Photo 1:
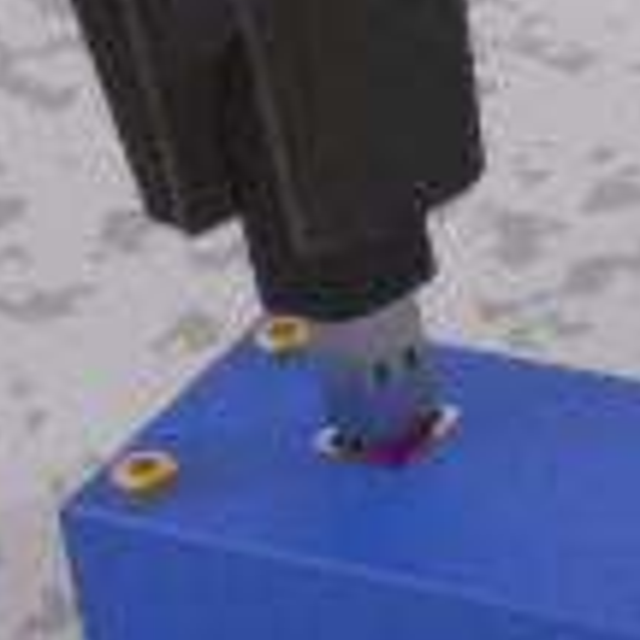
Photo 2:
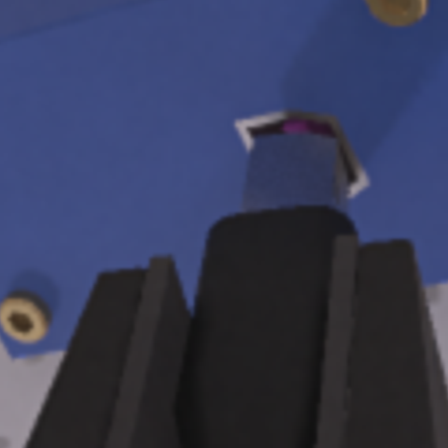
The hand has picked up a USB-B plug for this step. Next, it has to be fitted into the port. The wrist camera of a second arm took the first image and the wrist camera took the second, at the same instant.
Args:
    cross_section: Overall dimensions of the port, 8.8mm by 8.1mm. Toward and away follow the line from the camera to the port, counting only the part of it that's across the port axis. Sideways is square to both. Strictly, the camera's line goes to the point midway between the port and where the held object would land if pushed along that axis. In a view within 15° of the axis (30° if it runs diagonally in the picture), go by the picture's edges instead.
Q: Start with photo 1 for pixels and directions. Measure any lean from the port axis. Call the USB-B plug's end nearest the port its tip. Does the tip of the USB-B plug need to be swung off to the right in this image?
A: No.
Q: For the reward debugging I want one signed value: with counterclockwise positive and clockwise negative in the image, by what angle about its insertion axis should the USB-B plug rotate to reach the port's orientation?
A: 14°
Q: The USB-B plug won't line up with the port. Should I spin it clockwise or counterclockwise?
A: Spin it 14° counterclockwise.
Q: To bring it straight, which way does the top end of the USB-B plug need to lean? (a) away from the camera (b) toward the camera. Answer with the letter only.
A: b
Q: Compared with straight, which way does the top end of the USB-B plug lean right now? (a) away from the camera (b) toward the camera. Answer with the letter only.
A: a
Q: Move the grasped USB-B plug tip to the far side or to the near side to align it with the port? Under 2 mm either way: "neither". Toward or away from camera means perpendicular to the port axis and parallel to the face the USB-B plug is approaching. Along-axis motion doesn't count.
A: neither
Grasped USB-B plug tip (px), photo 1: [380, 421]
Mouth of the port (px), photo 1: [383, 432]
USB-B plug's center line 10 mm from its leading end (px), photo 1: [355, 315]
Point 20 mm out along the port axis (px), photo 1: [354, 232]
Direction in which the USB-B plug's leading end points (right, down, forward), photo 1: [0.17, 0.92, 0.36]
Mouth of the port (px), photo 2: [305, 159]
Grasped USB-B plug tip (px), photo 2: [303, 167]
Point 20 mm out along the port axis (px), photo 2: [230, 317]
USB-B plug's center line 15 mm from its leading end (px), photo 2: [287, 293]
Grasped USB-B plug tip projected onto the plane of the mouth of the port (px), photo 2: [306, 160]
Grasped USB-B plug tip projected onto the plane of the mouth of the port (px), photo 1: [382, 431]
